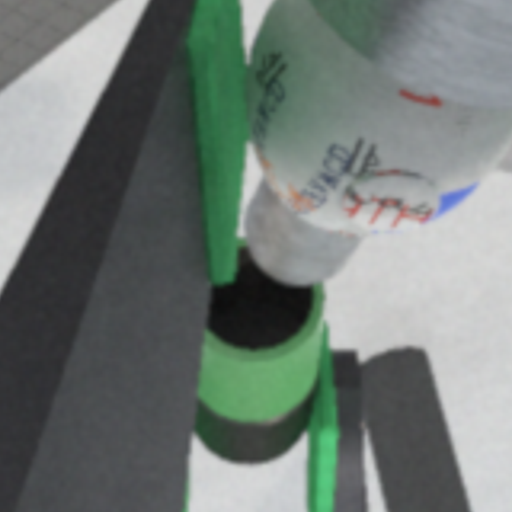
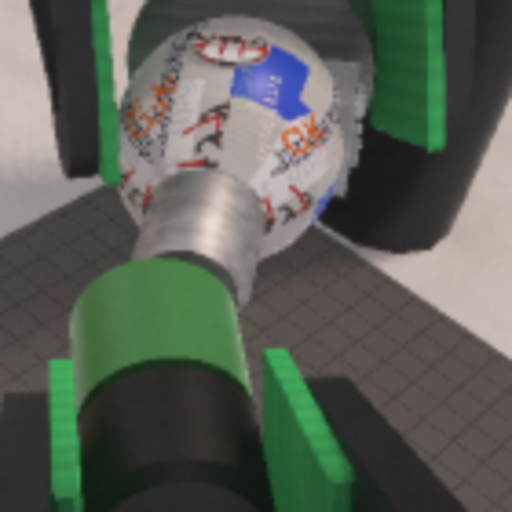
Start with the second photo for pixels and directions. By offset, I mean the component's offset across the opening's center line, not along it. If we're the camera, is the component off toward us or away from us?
away from us
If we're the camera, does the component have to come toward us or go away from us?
toward us
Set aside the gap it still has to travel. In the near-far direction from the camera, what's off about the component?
It's too far from the camera.
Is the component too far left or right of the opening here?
right
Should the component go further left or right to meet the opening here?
left
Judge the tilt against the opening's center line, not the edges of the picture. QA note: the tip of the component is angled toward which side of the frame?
Left
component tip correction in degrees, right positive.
15.6
